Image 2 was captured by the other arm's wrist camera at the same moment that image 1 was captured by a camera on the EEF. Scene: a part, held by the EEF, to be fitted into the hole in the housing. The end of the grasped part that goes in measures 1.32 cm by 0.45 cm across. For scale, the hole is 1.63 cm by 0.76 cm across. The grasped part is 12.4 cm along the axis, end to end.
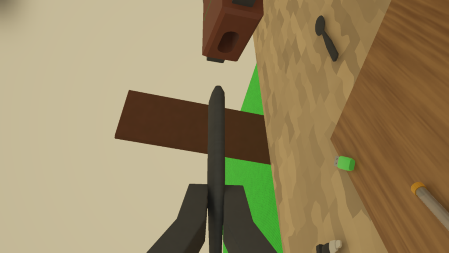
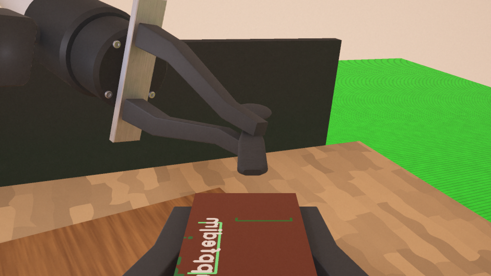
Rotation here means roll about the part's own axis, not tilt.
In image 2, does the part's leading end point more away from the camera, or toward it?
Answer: toward

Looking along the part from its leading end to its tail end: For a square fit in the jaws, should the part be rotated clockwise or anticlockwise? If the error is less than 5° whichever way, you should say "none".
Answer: clockwise
